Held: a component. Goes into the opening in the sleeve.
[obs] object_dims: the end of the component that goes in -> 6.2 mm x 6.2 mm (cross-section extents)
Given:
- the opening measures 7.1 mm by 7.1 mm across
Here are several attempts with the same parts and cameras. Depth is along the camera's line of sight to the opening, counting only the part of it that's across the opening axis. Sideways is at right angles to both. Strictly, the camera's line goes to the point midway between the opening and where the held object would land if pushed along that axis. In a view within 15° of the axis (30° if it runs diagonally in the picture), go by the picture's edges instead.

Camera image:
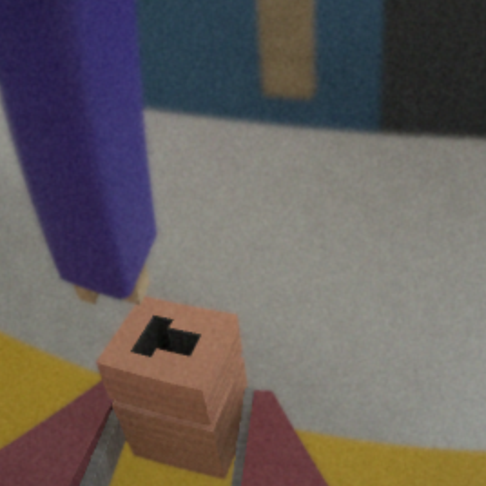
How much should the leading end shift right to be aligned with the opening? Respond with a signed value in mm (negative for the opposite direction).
+4.3

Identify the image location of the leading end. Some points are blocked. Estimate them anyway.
[117, 286]

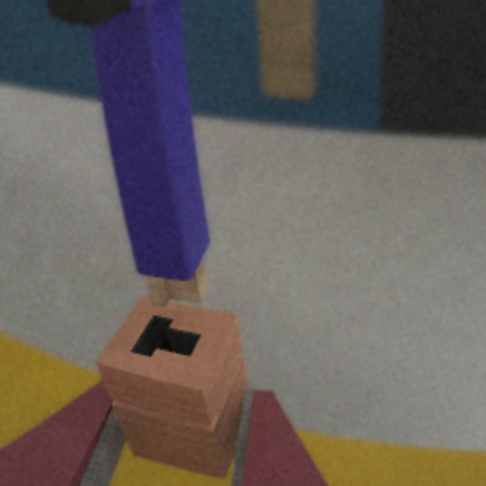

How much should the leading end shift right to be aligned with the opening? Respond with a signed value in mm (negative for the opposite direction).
-3.0

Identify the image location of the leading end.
[182, 294]

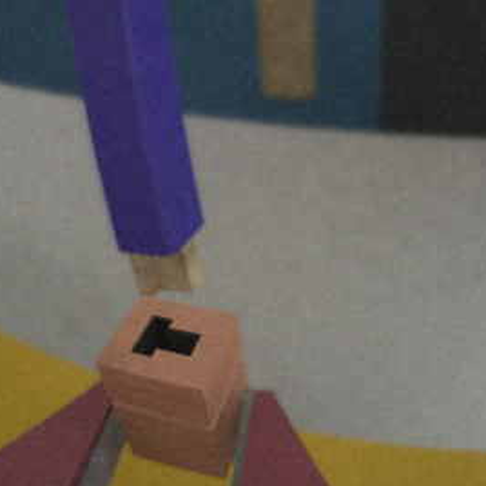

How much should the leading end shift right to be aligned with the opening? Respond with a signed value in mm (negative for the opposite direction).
-2.2

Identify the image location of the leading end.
[175, 285]
